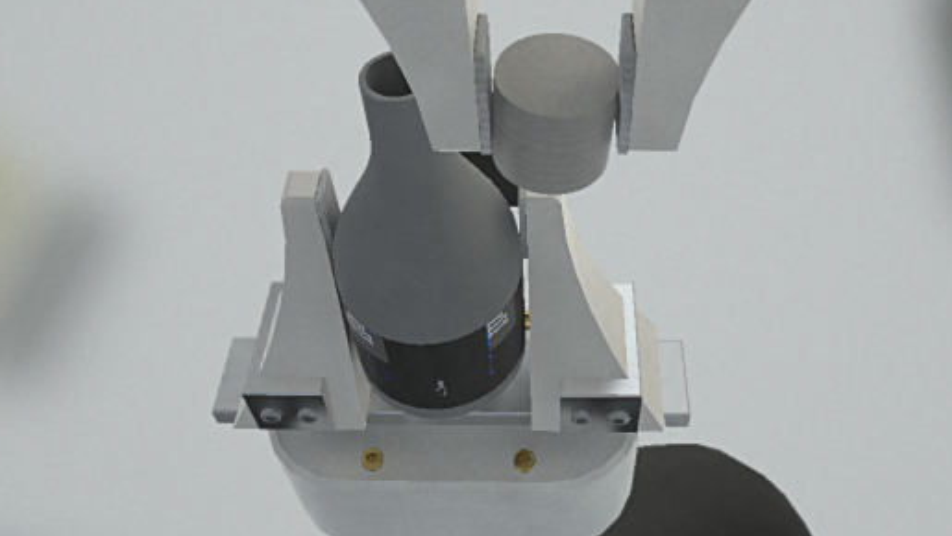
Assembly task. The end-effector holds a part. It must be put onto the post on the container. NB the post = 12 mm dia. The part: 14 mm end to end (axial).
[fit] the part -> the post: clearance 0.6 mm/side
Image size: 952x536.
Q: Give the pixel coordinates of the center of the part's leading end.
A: (550, 152)

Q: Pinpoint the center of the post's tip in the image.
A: (398, 74)

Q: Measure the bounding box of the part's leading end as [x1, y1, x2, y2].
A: [492, 111, 608, 196]

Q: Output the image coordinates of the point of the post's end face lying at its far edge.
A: (397, 48)

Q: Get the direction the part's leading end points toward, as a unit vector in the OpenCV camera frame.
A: [-0.05, 0.69, 0.73]

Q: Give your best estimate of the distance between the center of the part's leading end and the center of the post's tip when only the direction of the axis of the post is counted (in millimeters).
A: 1 mm

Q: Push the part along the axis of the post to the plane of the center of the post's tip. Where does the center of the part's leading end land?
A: (550, 156)

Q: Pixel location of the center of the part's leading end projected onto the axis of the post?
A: (397, 70)

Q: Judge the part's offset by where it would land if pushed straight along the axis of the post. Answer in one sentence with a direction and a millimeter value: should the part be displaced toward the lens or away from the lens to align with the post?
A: It should be displaced 20 mm away from the lens.

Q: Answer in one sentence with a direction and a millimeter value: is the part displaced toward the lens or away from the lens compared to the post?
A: It is displaced 20 mm toward the lens.

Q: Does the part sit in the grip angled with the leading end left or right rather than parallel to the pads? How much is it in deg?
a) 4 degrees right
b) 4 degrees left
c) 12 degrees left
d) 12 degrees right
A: b

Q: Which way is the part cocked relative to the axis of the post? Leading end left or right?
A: left

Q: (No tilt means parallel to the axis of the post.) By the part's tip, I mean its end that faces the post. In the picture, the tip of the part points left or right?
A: left

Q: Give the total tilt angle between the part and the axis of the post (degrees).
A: 4 degrees
